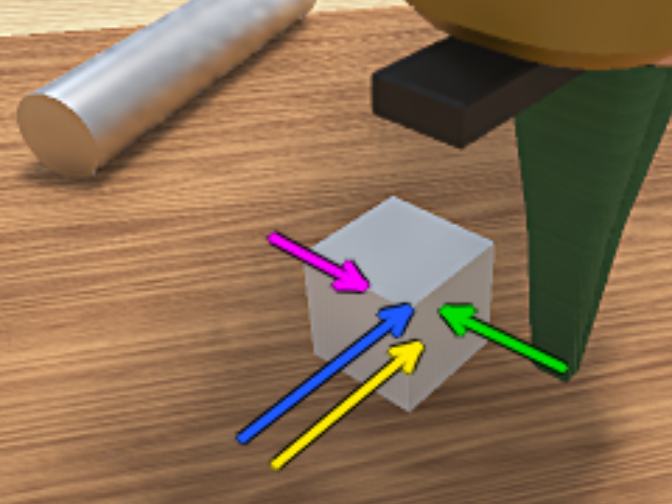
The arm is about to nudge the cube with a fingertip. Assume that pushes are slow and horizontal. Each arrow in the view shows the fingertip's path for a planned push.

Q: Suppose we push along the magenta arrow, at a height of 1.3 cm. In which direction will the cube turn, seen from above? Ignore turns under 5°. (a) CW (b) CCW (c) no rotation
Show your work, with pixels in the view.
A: The push goes from [273, 237] to [362, 285].
In the view, it goes mostly right.
The center of mass is at [400, 300]. Projected to the push's height, it's at [400, 305].
The push's line passes through the center of mass.
Pushing right, through the center of mass, slides it with almost no turn.
Answer: c
